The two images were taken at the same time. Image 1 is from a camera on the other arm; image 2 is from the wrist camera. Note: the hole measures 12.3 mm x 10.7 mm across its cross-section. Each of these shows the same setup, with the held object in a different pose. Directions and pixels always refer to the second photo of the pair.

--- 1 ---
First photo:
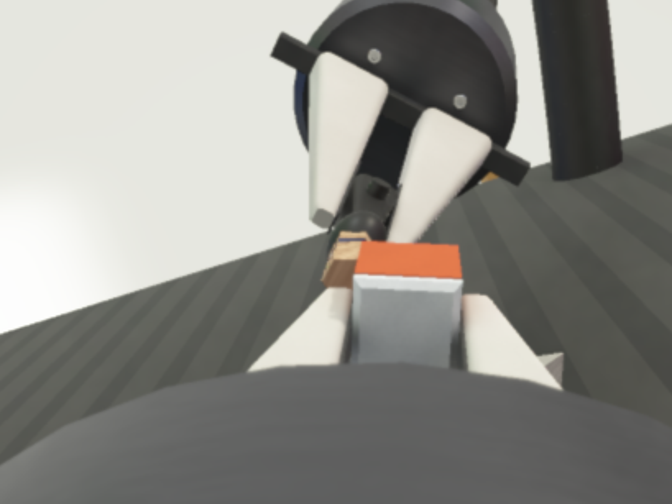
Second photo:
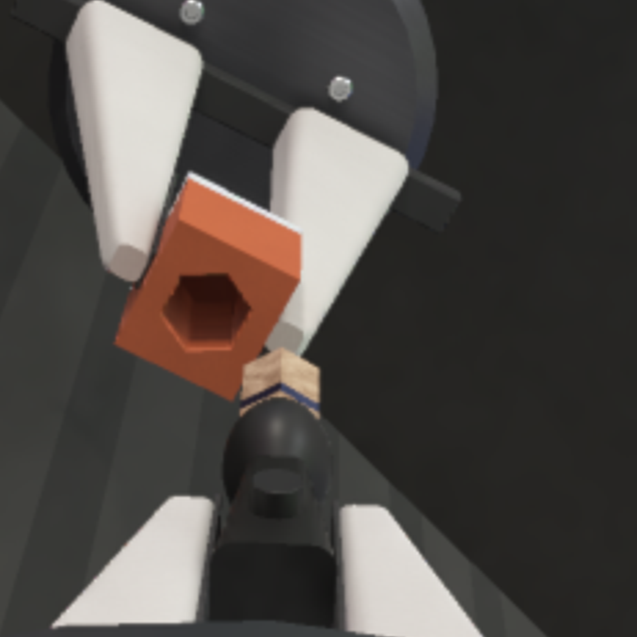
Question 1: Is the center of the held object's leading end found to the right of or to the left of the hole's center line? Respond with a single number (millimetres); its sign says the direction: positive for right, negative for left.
11
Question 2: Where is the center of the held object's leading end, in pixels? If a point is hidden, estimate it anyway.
[280, 385]
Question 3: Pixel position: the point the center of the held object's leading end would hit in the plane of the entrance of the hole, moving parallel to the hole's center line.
[281, 358]
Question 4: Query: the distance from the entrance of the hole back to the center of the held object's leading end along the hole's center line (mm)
9 mm

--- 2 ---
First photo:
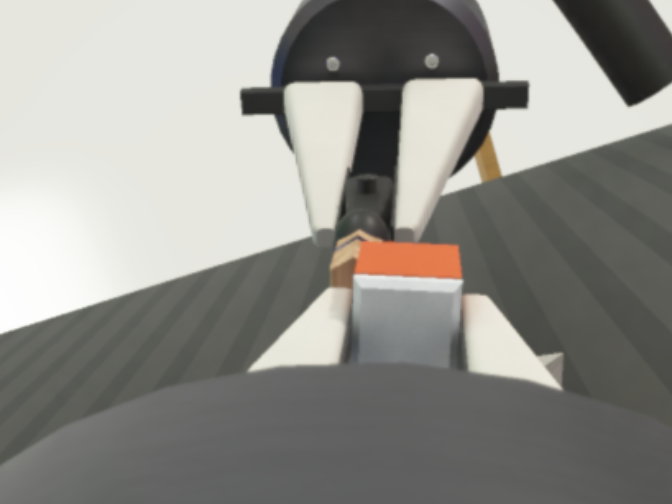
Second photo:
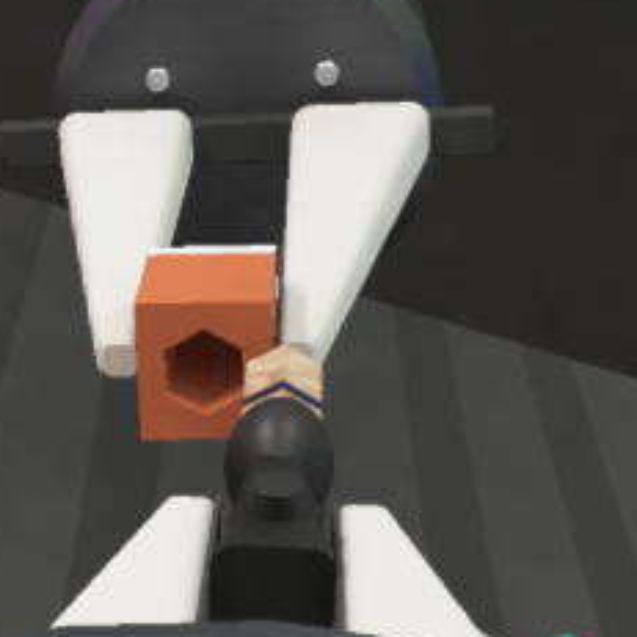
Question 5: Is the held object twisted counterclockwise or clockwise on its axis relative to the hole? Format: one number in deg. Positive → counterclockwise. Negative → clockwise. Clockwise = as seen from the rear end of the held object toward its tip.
-3
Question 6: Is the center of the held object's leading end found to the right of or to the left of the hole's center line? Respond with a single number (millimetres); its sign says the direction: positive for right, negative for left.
11
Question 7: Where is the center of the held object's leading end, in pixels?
[283, 382]
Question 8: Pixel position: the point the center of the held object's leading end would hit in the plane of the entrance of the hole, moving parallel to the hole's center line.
[283, 369]
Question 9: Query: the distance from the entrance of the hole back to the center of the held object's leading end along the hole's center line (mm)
4 mm
